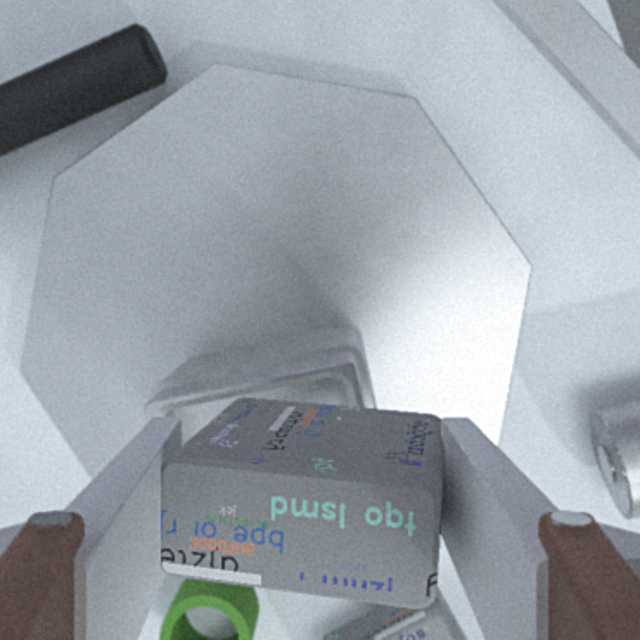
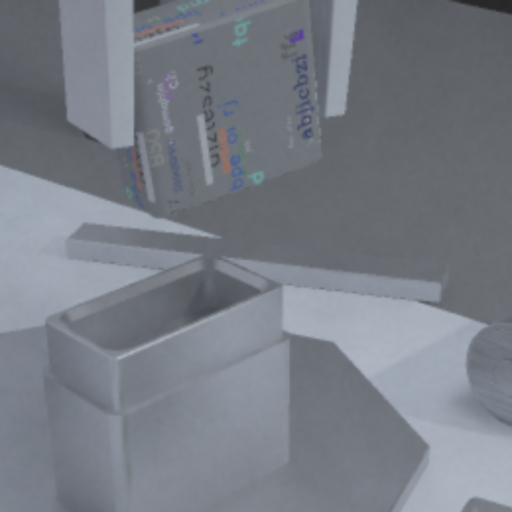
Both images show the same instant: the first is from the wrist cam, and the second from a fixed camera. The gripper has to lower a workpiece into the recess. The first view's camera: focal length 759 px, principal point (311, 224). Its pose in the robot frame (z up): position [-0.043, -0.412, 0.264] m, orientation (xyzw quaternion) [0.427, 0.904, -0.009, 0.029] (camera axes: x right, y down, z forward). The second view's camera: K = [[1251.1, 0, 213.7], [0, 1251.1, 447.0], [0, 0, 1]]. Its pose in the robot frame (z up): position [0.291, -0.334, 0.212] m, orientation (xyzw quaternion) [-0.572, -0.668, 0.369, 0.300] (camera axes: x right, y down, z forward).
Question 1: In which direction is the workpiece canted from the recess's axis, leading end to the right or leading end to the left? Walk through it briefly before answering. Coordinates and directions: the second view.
Leading end at (223, 177)
30 mm back along its center line: (207, 59)
If it were straight, that would be at (221, 55)
The difference has a component of 14.1 px to the left
At about 4.27 px/mm, that's 14.1 / 4.27 = 3.3 mm
Its tail end leans asin(3.3 / 30) = 6° that way, so its leading end points to the right
Answer: right
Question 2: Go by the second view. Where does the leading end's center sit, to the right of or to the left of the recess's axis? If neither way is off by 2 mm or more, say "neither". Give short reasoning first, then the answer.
Leading end at (223, 177), recess at (166, 301)
Gap along the axis ≈ 26.7 mm
Pushed straight in, it lands at (225, 275)
Its miss has a component of 59.8 px to the right
Scale that way ≈ 3.93 px/mm
Offset = 59.8 / 3.93 = 15.2 mm
Answer: right
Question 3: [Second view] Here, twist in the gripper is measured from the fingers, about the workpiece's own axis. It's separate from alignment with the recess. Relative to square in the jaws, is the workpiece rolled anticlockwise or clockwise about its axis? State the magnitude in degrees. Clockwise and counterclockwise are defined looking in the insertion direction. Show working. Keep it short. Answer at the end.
Across its leading end, its midline runs from (141, 206) to (302, 148)
Square in the fingers, that would run from (142, 208) to (300, 147)
So it's rolled about 2° clockwise
Answer: clockwise, 2°
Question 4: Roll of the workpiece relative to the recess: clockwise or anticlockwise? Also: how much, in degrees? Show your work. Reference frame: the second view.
Across its leading end, its midline runs from (141, 206) to (302, 148)
Matched to the recess, that would run from (153, 214) to (288, 142)
So it's rolled about 14° clockwise
Answer: clockwise, 14°
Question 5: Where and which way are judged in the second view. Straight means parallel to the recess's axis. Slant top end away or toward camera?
away
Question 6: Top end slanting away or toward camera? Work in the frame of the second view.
toward
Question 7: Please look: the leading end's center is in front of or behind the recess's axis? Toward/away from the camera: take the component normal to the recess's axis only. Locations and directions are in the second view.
behind
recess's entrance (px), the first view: (258, 437)
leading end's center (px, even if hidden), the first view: (334, 451)
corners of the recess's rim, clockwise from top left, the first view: (157, 413), (343, 376), (361, 461), (175, 497)
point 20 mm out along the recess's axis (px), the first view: (247, 462)
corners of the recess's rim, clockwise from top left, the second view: (61, 318), (209, 259), (267, 285), (116, 349)
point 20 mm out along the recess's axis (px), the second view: (162, 226)
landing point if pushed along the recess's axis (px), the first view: (337, 418)
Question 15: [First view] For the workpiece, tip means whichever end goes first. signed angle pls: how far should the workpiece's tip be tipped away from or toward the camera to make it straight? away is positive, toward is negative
+3°
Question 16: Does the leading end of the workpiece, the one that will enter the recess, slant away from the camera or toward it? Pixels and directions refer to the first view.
toward
